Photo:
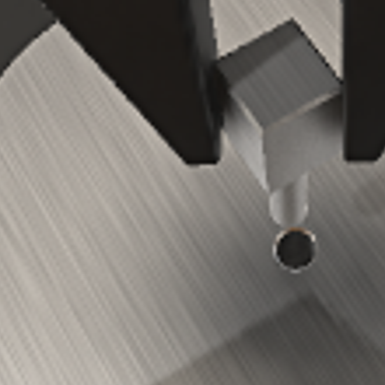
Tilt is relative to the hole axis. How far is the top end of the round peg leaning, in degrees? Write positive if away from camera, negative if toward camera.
+5°
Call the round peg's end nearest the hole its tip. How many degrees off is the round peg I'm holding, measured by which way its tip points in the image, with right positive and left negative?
-2°
